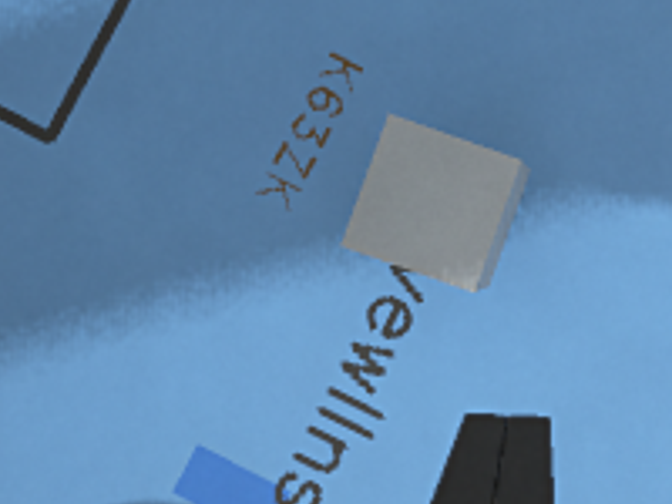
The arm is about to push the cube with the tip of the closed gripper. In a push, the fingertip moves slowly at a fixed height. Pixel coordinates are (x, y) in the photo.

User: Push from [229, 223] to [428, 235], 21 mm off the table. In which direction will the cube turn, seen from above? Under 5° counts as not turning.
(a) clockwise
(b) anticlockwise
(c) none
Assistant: b
